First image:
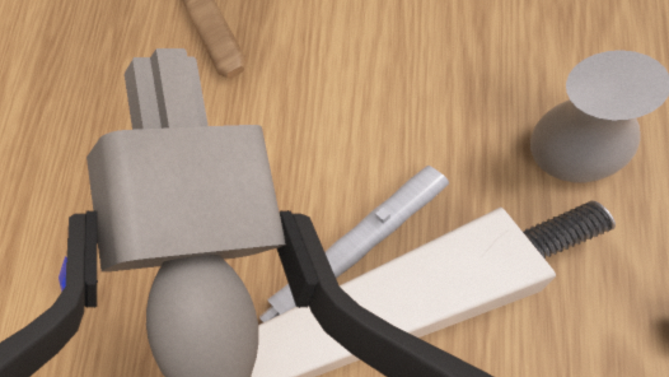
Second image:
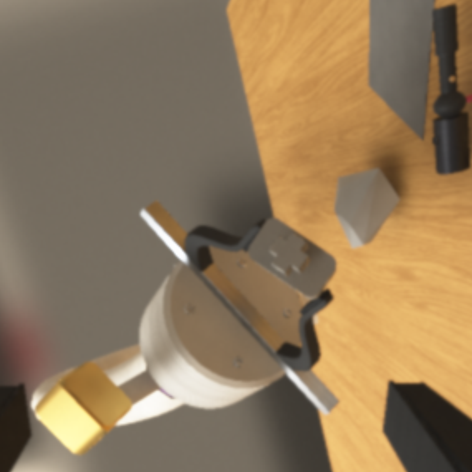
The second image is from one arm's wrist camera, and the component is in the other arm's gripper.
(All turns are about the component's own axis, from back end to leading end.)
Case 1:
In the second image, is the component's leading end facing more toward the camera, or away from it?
Toward

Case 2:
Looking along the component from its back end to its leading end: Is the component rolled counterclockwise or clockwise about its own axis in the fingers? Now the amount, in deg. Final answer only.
Clockwise, 13°

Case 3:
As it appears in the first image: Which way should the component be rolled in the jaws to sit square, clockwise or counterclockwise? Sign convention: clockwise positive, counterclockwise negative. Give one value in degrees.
-13

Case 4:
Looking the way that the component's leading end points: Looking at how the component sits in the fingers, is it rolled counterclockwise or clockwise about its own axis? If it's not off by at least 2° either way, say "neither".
Clockwise
